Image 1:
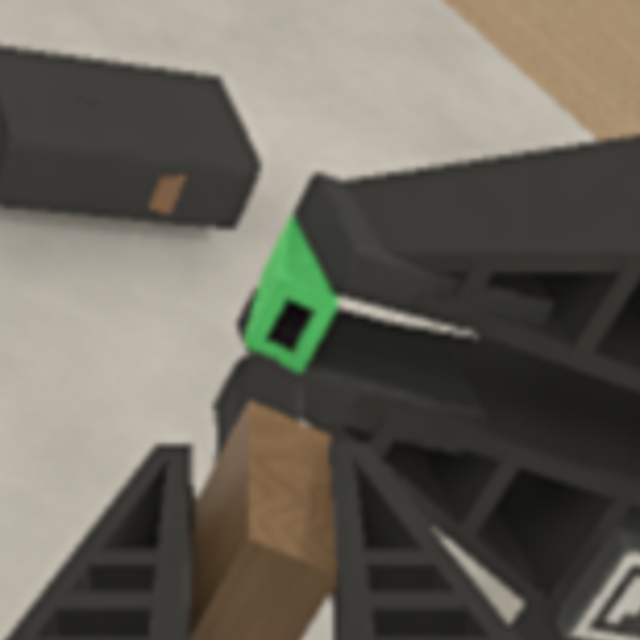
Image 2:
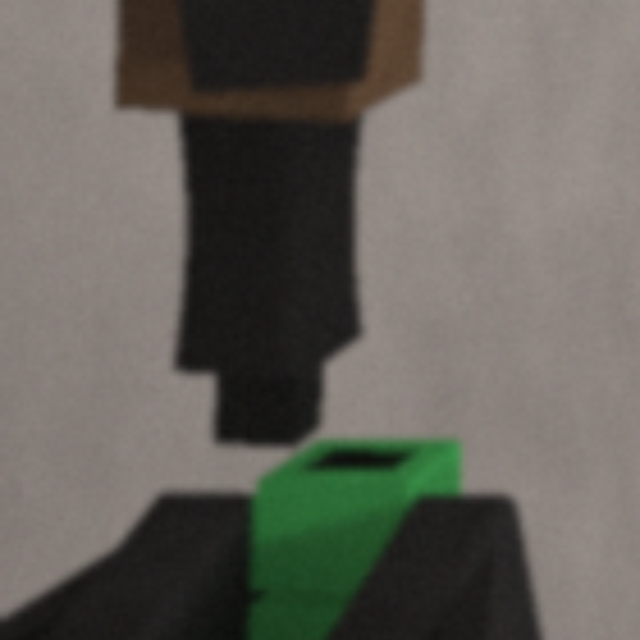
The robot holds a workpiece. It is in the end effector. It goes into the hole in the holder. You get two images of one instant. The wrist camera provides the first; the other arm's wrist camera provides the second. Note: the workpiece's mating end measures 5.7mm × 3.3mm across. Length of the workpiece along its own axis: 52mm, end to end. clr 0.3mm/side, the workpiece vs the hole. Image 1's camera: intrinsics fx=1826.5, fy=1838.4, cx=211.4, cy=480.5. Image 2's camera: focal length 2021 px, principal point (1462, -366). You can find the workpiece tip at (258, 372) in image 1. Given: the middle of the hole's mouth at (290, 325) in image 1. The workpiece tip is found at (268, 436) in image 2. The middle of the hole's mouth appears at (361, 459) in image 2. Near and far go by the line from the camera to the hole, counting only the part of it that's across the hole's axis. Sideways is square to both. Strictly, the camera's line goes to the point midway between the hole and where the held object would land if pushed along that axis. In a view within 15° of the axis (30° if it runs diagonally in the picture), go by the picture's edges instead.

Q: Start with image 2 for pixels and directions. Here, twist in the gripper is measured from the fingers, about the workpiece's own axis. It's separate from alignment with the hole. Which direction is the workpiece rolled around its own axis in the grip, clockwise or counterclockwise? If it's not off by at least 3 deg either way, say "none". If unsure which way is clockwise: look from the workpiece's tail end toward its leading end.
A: Clockwise

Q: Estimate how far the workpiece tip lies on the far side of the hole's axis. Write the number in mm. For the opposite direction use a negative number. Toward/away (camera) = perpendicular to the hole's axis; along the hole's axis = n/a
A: 4.0

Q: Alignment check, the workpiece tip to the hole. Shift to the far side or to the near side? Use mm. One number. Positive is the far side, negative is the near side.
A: -4.0

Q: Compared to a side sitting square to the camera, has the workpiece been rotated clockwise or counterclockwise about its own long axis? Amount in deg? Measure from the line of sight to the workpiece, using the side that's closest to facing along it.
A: Clockwise, 31 deg

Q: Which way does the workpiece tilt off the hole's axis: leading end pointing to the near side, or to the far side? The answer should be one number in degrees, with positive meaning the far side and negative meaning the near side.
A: 6

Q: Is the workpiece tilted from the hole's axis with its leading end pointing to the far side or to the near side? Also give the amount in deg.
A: Far side, 6 deg
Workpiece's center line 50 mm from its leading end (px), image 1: (259, 608)
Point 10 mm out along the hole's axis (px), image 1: (282, 362)
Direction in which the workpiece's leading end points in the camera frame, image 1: [0.02, -0.51, 0.86]
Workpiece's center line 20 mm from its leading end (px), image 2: (273, 155)
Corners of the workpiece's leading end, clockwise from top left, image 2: (213, 445), (242, 424), (322, 428), (295, 450)
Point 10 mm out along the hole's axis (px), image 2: (366, 313)
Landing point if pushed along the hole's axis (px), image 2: (268, 454)
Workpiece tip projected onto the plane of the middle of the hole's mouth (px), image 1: (259, 368)
